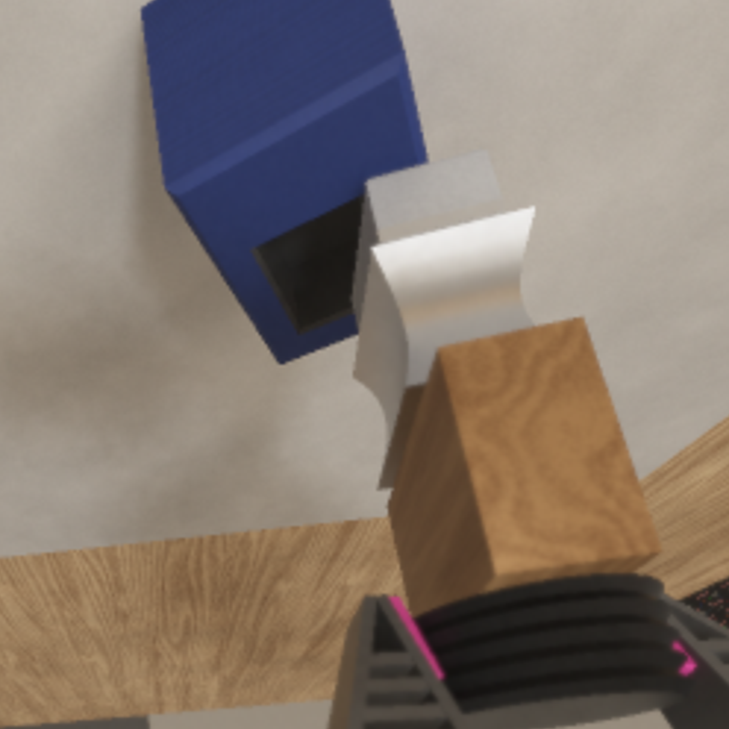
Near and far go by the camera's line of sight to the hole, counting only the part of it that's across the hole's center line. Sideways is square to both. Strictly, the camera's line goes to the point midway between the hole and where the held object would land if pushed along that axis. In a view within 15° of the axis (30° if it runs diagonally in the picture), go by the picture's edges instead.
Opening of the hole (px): (327, 273)
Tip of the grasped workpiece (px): (409, 227)
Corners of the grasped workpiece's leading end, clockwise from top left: (367, 179), (480, 148), (446, 268), (352, 290)
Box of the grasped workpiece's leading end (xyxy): [352, 148, 480, 290]
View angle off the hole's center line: 52°
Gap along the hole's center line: 0.09 cm
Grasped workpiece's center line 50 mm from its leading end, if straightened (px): (469, 455)
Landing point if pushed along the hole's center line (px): (408, 223)
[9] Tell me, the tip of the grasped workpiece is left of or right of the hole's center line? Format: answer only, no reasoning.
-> Right
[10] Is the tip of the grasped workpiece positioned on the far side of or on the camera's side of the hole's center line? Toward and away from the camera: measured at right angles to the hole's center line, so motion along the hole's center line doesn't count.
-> Camera's side
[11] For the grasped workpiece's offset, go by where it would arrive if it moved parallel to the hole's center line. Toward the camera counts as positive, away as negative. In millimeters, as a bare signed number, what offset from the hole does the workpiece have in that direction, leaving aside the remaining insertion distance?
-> 4.7
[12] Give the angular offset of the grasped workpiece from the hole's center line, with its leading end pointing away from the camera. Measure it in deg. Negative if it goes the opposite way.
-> 0
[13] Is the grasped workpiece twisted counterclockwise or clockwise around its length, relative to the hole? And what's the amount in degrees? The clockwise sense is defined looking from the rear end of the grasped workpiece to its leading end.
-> Clockwise, 17°
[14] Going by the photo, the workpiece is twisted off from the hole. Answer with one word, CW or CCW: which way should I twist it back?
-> CCW
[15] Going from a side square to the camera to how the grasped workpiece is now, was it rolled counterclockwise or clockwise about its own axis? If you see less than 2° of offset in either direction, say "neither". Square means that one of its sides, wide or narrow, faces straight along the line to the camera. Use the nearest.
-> Clockwise
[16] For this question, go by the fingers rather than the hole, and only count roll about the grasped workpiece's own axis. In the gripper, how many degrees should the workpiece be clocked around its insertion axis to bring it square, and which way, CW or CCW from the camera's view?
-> 21° CW
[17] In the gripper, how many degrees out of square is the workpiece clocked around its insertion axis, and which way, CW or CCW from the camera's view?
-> 21° CCW
